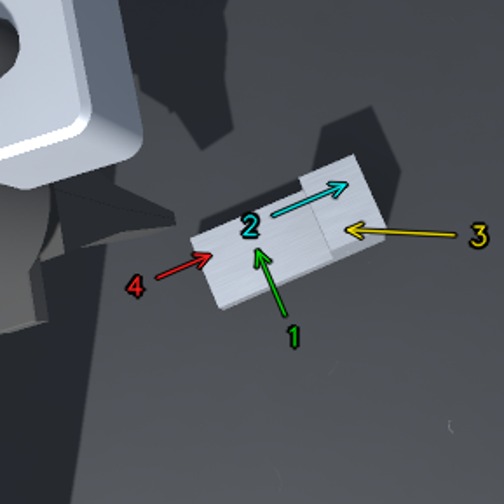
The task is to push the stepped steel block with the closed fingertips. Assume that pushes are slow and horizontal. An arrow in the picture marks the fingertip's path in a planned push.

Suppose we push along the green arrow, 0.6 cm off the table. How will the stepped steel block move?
It slides, and turns clockwise by about 30° (seen from above).
